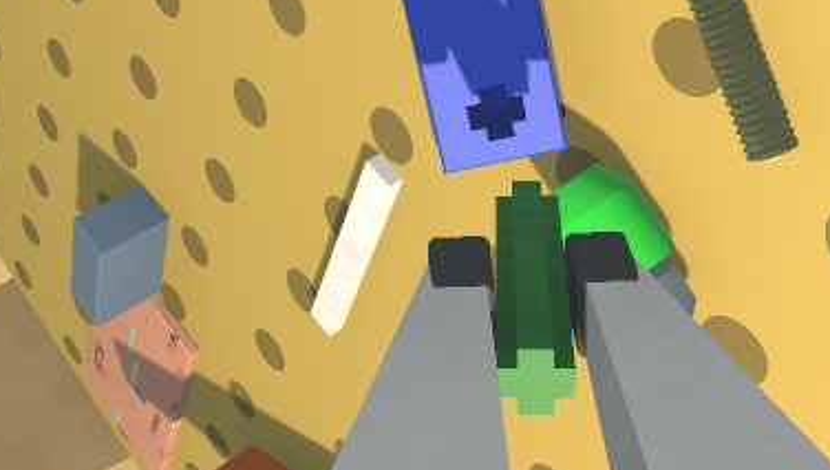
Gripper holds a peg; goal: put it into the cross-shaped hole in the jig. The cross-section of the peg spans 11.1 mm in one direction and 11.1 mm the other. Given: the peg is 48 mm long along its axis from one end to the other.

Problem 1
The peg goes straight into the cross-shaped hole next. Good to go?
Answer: No. Tilt the peg's back end 4.3 degrees right and 3.6 degrees toward the camera, pivoting on its leading end. Twist it 10.5 degrees counterclockwise, as seen from its back end. Shift the peg 2.2 mm left and 7.0 mm toward the camera. Then guide it straight in.
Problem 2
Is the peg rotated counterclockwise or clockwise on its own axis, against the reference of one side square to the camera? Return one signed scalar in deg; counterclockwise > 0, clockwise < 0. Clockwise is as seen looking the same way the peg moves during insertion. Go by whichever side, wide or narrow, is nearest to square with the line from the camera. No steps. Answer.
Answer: -2.4
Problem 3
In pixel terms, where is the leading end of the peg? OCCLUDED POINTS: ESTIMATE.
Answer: [526, 208]
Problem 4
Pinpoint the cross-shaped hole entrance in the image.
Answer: [496, 113]
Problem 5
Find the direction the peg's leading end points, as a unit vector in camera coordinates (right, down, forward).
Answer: [0.04, -0.37, 0.93]
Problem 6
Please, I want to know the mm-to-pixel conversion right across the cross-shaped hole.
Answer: 5.0
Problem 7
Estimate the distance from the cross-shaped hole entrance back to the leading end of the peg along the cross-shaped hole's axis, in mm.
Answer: 30.2 mm
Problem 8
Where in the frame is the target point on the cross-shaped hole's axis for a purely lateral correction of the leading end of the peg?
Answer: [507, 175]
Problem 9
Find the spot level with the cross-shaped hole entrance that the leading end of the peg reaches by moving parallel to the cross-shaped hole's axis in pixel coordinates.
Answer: [513, 142]
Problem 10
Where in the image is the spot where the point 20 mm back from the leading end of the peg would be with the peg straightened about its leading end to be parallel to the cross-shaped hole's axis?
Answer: [537, 262]
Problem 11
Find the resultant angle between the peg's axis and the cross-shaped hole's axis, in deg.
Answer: 5.6 degrees
